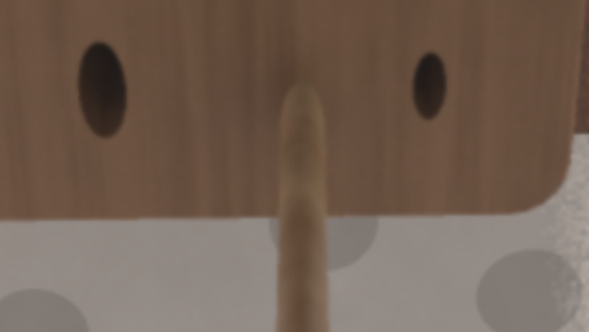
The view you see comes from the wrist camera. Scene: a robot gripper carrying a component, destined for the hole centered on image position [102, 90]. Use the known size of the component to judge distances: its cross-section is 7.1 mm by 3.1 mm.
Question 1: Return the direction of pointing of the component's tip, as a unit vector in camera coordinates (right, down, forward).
[0.02, -0.53, 0.85]
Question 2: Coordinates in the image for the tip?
[302, 128]
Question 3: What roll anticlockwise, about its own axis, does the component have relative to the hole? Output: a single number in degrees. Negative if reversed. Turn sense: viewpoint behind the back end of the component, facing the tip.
0
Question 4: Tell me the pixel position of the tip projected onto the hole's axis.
[100, 101]
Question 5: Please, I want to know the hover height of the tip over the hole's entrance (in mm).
1.7 mm
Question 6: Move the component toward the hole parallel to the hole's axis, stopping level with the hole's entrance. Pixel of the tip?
[301, 117]
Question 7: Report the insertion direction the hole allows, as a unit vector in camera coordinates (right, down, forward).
[0.00, -0.56, 0.83]
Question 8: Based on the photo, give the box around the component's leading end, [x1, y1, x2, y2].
[280, 82, 323, 172]
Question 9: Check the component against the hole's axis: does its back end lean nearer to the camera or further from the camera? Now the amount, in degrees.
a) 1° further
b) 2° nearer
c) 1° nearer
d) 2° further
b
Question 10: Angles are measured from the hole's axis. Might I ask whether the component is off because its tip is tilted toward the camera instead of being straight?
No
